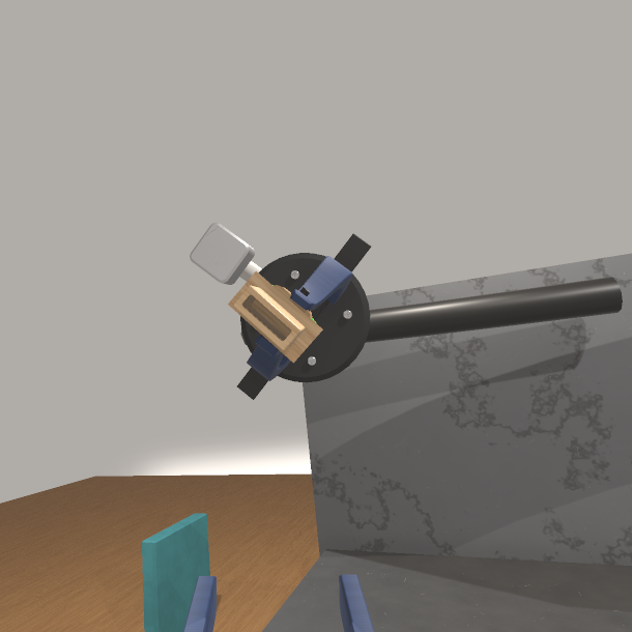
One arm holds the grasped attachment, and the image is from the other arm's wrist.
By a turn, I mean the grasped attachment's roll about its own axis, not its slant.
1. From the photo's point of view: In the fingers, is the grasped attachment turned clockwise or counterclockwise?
clockwise
